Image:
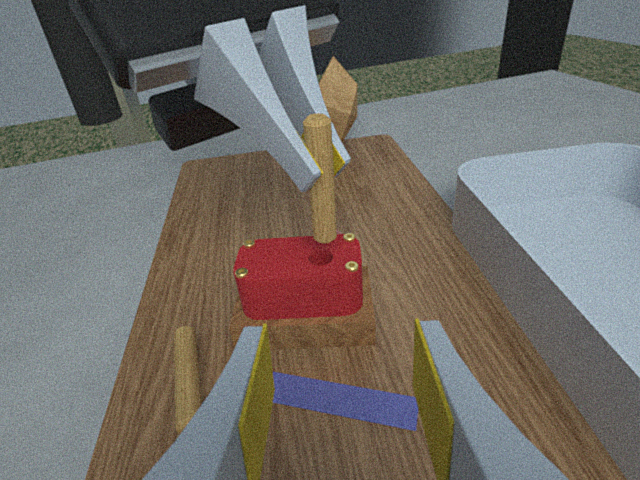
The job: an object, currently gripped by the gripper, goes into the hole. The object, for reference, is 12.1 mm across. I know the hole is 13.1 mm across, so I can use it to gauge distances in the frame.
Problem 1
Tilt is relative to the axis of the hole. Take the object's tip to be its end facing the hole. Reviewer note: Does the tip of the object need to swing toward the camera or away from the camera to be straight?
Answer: The tip needs to swing 2.8° toward the camera.

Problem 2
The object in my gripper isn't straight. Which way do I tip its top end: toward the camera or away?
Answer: Away from the camera.

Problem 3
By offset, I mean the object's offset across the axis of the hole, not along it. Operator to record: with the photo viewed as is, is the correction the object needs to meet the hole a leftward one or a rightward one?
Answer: Leftward
